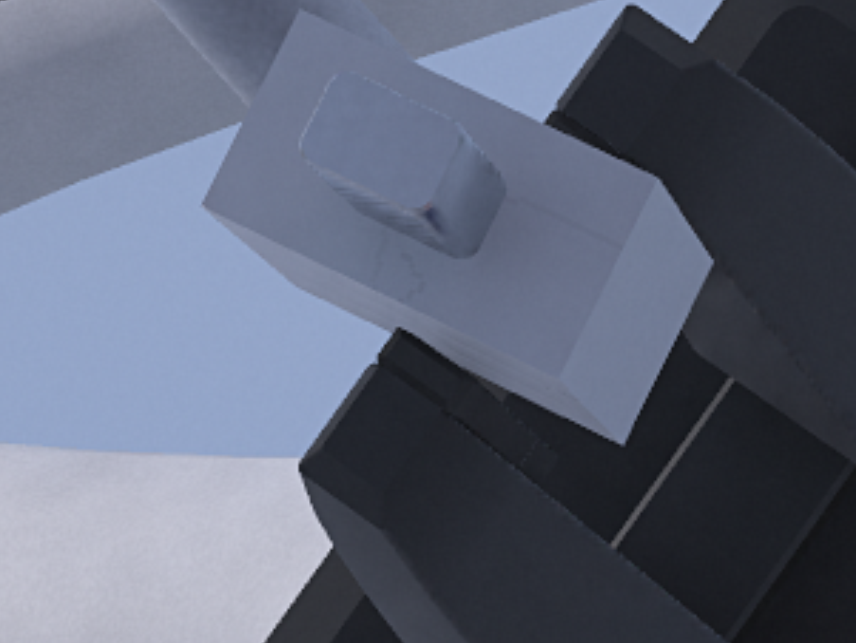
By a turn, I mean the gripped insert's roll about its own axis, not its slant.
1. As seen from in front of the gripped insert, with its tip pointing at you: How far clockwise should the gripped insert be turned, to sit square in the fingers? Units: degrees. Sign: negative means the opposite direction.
9
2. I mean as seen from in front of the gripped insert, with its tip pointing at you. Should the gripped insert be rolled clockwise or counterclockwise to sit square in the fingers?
clockwise
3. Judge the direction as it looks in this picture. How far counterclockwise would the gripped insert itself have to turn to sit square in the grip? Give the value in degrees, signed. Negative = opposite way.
-9
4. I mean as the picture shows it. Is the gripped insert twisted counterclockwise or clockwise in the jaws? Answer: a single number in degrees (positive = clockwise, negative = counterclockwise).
-9
